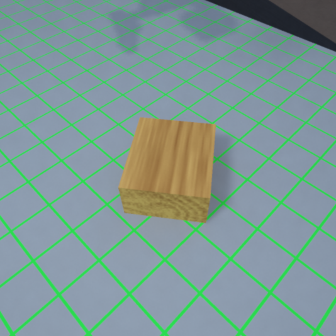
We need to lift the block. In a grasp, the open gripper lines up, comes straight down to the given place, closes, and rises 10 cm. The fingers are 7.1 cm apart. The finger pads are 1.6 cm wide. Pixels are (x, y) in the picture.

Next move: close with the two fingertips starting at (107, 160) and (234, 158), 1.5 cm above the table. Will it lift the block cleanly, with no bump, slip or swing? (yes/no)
yes
